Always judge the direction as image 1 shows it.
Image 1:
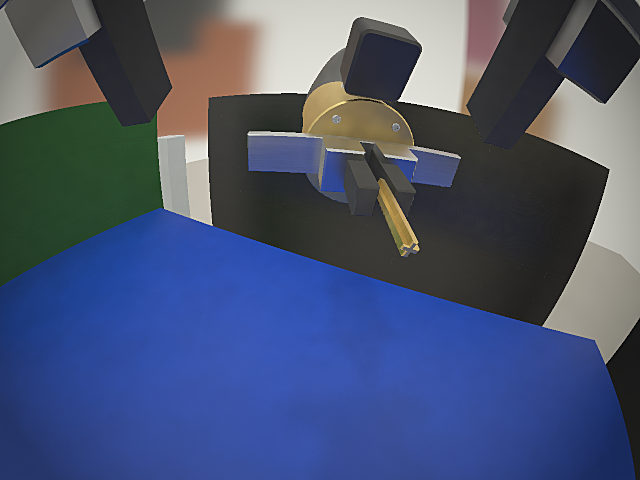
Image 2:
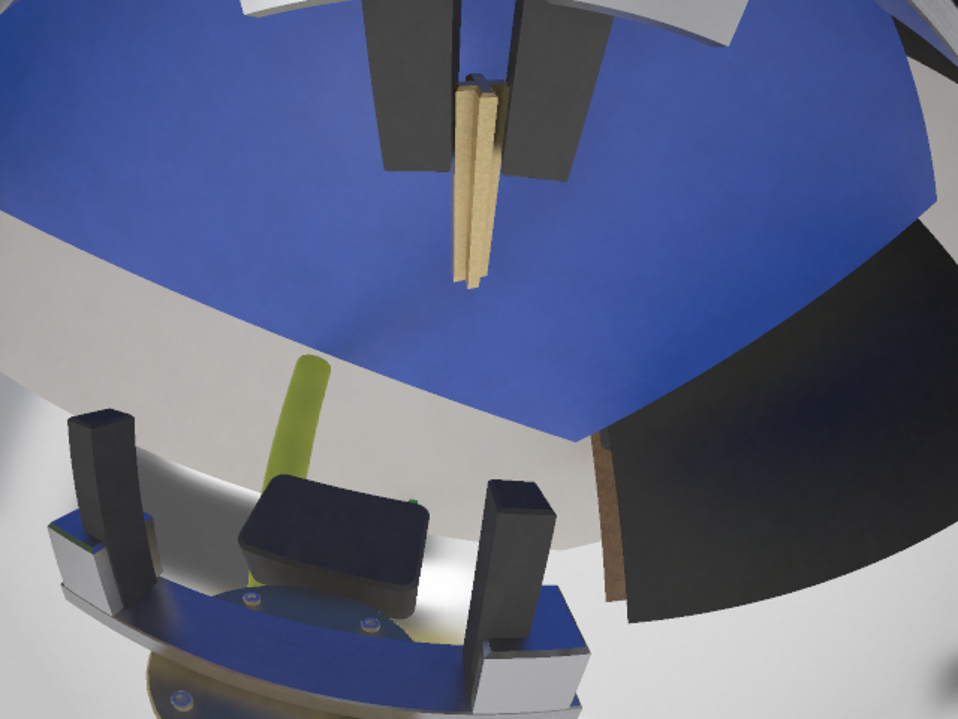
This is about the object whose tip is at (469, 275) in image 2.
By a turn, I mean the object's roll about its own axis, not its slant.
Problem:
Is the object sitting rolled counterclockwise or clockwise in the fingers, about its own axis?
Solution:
clockwise
